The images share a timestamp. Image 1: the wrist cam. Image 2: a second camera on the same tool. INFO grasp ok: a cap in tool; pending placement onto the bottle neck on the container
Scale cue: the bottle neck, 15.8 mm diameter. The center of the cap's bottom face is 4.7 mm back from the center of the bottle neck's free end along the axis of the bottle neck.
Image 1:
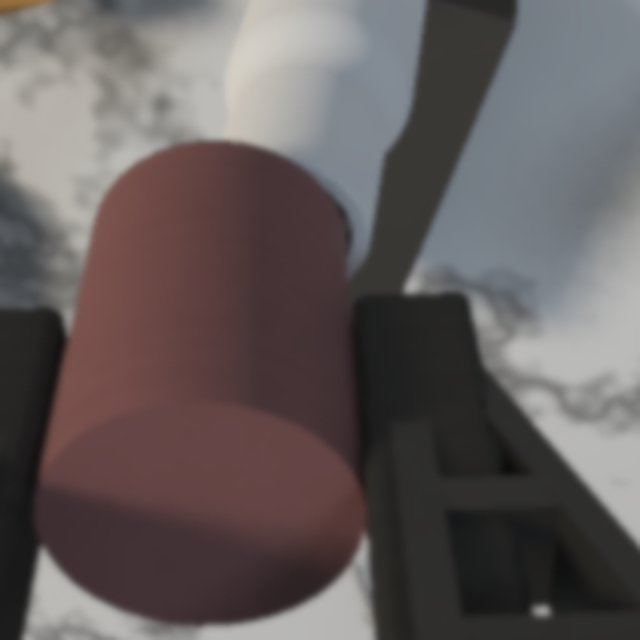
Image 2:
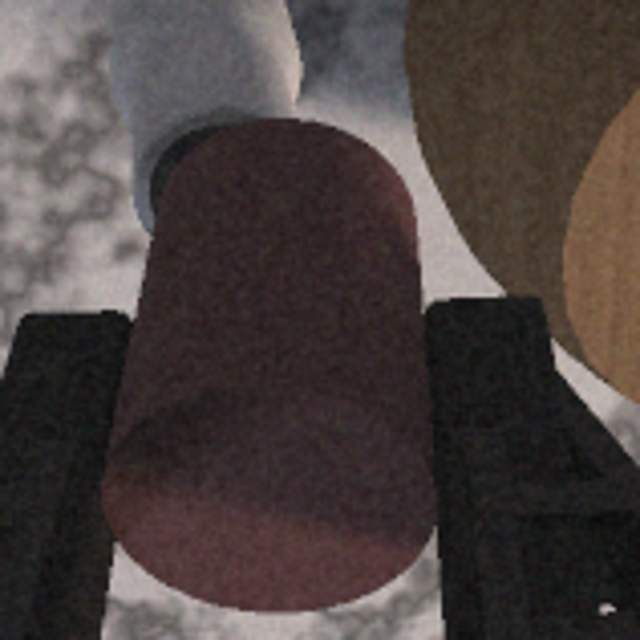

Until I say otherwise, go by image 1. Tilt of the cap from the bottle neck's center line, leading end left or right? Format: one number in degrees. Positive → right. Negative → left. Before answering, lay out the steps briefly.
Leading end at x=218, y=245
30 mm back along its center line: x=201, y=506
If it were straight, that would be at x=132, y=518
The difference has a component of 63.1 px right
At about 14.77 px/mm, that's 63.1 / 14.77 = 4.3 mm
Its back end leans asin(4.3 / 30) = 8° that way, so its leading end points left
Final answer: -8

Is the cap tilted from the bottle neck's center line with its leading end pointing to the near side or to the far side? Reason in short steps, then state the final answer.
If it were straight, the cap would be seen about 41° from end-on
It's seen about 36° from end-on
Its back end leans 41 - 36 = 5° to the near side, so its leading end points to the far side
Final answer: far side

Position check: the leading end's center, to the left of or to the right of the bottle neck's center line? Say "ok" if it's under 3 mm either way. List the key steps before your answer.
Leading end at x=218, y=245, bottle neck at x=282, y=231
Gap along the axis ≈ 4.7 mm
Pushed straight on, it lands at x=228, y=212
Its miss has a component of 56.6 px left
Scale that way ≈ 11.11 px/mm
Offset = 56.6 / 11.11 = 5.1 mm
Final answer: left

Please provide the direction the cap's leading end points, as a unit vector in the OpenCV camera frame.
[0.00, -0.57, 0.82]

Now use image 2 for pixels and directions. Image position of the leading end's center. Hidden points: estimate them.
x=286, y=229

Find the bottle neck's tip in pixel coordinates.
x=223, y=190

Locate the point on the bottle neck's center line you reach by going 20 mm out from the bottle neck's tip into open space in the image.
x=245, y=327

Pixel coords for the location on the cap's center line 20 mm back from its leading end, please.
x=276, y=391

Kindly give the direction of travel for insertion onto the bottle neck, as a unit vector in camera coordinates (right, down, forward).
[-0.16, -0.52, 0.84]

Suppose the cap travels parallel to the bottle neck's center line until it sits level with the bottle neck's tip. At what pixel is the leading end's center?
x=280, y=201

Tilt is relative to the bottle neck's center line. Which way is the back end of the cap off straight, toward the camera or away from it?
Away from the camera, by 2°.
